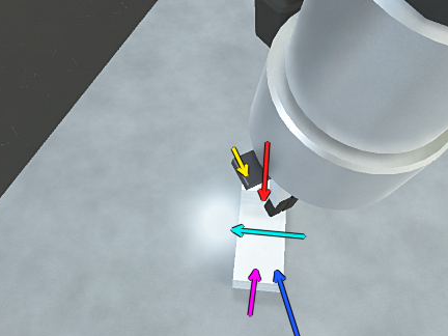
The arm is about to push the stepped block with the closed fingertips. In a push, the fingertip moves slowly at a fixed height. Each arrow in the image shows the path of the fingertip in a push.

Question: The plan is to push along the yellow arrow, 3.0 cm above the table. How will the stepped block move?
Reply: It slides along with almost no turn.
